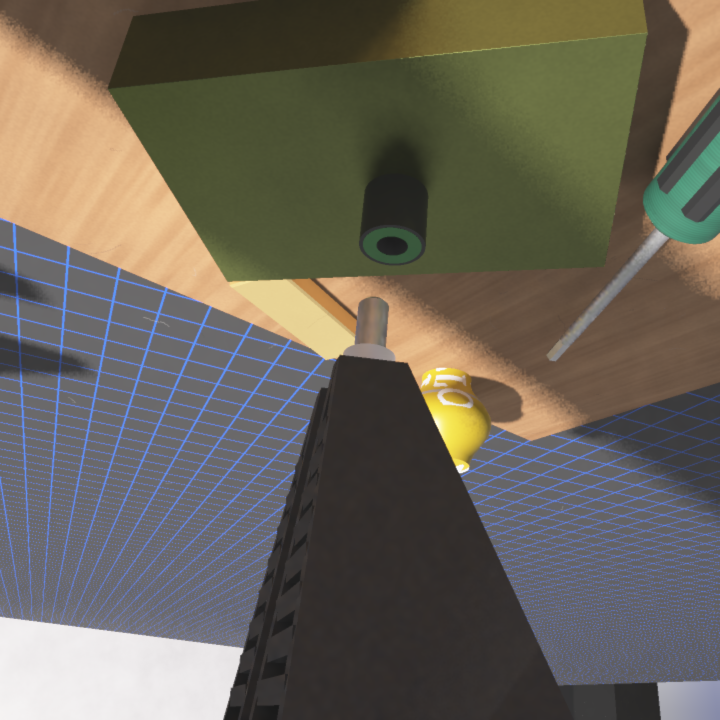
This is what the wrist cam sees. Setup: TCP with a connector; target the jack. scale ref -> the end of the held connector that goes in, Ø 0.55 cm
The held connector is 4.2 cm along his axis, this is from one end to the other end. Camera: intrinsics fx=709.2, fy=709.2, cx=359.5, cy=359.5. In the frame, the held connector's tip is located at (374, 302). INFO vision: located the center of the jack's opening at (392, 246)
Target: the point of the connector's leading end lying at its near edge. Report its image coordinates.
(374, 296)

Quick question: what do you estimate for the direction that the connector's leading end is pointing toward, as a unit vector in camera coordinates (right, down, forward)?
[0.09, -0.88, 0.46]

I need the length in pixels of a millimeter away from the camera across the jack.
3.3

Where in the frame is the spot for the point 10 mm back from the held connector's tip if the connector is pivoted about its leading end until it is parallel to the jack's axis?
(369, 351)

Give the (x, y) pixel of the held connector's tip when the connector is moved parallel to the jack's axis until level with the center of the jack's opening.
(378, 247)

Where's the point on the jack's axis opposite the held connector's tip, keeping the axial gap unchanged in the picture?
(387, 300)

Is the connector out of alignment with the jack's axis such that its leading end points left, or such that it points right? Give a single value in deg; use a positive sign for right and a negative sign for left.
0

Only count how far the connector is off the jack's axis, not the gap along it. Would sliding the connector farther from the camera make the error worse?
Yes

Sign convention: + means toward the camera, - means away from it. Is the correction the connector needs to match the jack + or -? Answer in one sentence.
The correction is +.
